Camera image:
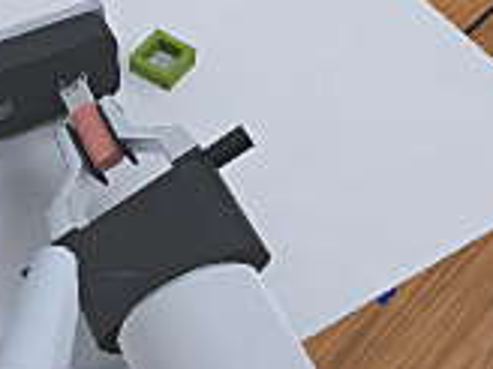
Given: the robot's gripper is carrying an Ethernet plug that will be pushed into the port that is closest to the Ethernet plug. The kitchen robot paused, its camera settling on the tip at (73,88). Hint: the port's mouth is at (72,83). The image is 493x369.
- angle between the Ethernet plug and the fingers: 2 degrees
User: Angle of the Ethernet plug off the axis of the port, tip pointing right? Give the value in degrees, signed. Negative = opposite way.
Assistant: 1
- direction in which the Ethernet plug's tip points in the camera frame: [-0.40, -0.77, 0.50]
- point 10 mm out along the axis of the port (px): (80,99)
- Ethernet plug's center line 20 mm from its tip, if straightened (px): (89,119)
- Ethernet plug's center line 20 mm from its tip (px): (89,120)
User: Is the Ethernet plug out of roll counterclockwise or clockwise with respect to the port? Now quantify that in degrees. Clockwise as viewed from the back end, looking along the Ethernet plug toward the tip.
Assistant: Hard to tell from this view: probably between 15 degrees counterclockwise and 60 degrees counterclockwise. I'd look again from closer, or from another side.
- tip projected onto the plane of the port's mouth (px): (71,84)
